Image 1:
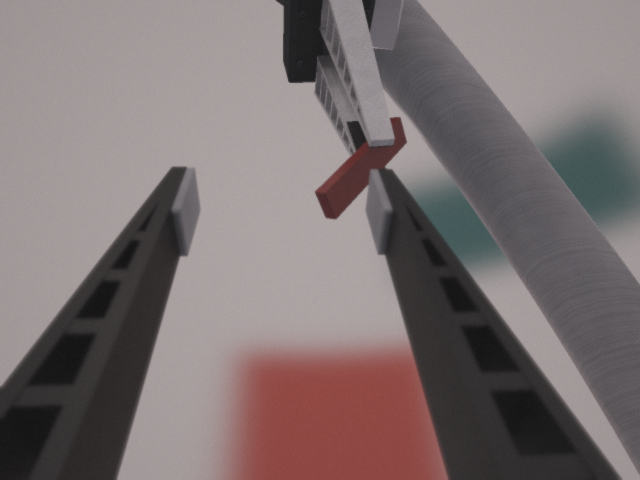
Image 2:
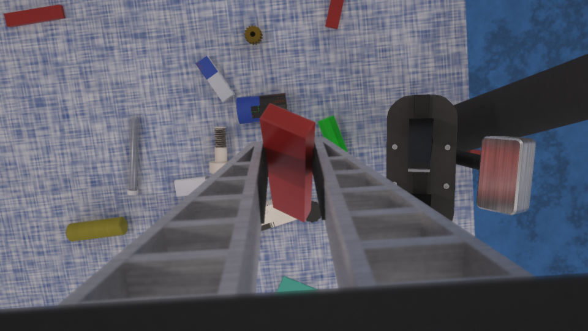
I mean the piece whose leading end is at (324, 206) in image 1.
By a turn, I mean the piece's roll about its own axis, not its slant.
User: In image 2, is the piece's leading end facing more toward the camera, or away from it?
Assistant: away
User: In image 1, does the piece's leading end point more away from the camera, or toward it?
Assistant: toward
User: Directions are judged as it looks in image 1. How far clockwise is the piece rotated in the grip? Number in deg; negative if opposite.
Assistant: -30.5
